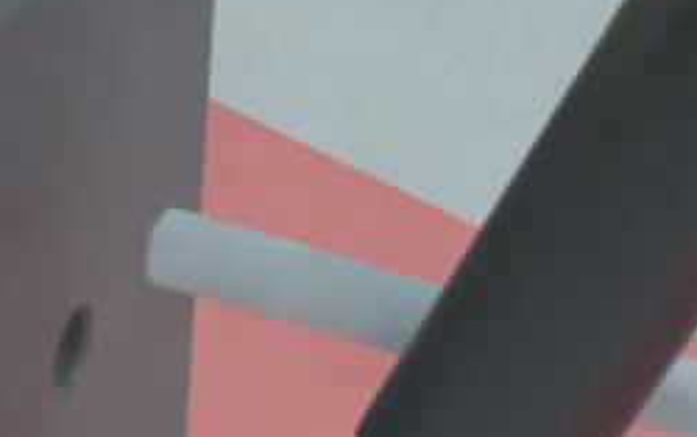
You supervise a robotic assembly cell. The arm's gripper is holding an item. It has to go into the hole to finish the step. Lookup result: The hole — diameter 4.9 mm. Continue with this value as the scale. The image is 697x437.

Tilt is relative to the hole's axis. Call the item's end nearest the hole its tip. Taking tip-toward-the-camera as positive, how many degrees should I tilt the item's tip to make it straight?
2.5 degrees
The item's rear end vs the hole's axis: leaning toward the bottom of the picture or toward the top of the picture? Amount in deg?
1.1 degrees down
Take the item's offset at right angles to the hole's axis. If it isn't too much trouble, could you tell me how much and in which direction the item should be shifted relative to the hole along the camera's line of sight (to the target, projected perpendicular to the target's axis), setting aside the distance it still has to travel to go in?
5.0 mm away from the camera
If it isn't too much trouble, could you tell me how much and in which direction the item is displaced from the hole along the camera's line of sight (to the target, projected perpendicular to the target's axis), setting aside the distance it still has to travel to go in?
5.0 mm toward the camera
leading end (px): [152, 242]
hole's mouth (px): [74, 348]
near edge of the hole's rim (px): [61, 345]
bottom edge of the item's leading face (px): [144, 267]
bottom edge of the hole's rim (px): [63, 387]
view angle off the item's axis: 69.6 degrees
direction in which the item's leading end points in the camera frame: [-0.90, -0.27, 0.35]
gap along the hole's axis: 4.6 mm
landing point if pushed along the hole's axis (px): [81, 222]
